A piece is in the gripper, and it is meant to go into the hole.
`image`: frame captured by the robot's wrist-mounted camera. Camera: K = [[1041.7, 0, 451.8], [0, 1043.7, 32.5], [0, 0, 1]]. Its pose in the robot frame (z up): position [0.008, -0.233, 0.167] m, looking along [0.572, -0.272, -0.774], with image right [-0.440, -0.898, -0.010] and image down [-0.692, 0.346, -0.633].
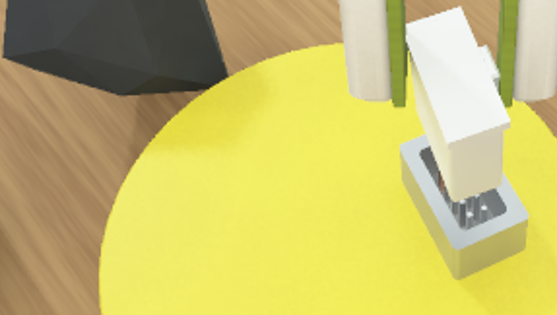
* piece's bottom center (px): (458, 146)
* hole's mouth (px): (462, 180)
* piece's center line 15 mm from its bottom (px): (455, 99)
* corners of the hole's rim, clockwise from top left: (417, 151), (462, 132), (509, 211), (462, 232)
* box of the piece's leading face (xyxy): [415, 91, 503, 204]
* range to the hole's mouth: 16.3 cm
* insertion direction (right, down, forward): [0.01, 0.63, 0.77]

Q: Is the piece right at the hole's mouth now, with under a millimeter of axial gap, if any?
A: no
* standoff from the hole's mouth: 16.1 mm
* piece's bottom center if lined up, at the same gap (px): (462, 121)
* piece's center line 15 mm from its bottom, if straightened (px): (458, 82)
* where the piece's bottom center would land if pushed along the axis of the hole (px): (459, 204)

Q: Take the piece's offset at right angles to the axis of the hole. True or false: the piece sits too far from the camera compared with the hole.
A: False

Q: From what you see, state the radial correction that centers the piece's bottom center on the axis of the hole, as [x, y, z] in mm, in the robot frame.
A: [3.5, -2.3, 0.0]

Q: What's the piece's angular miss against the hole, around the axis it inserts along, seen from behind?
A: 6 degrees clockwise

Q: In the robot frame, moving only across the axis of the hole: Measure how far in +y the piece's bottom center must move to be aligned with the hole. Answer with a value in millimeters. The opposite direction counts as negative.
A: -2.3

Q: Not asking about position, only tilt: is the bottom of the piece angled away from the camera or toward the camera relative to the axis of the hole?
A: away

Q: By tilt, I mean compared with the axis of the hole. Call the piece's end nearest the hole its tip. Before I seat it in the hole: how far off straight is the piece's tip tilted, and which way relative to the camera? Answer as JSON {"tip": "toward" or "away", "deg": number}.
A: {"tip": "away", "deg": 10}

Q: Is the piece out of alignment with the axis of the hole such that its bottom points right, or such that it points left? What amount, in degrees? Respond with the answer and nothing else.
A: 1° right

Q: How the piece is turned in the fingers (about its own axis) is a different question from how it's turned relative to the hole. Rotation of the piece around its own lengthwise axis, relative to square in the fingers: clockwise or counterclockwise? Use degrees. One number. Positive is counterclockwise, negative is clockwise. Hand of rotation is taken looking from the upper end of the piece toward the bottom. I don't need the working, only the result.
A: +20

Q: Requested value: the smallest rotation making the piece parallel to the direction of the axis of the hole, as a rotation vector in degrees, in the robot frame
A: [5, 8, 0]
